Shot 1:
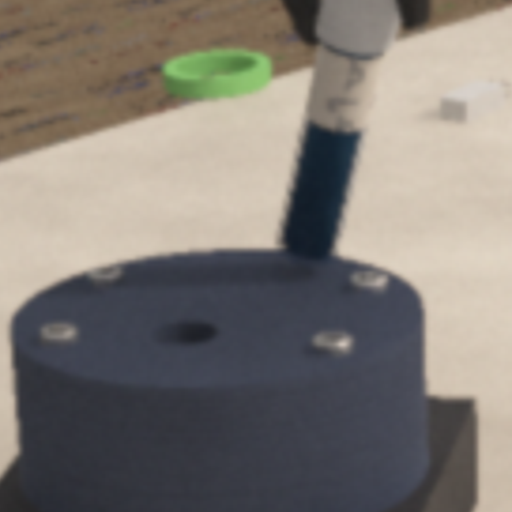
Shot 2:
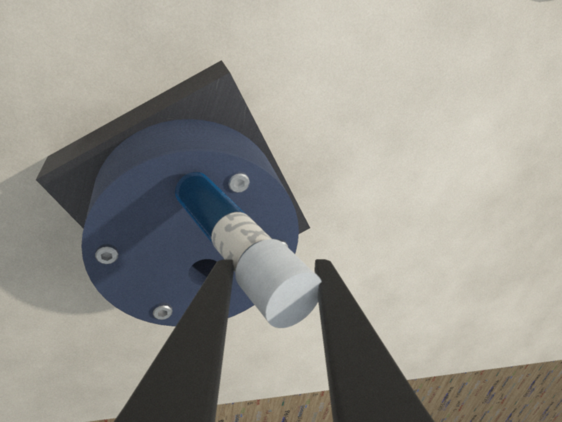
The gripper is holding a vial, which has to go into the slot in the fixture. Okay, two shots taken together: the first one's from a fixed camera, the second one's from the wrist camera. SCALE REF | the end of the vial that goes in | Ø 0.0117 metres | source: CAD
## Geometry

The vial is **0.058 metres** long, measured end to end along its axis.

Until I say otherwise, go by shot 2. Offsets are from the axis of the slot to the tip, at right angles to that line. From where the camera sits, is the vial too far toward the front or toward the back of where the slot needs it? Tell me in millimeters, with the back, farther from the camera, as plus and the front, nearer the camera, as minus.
-37.3 mm
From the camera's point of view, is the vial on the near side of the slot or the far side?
The near side.
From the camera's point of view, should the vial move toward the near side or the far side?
Toward the far side.
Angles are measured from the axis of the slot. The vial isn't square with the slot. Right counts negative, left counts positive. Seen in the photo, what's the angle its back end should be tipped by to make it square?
17°
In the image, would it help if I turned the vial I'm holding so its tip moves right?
Yes
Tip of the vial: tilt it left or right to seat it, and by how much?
Right by 17°
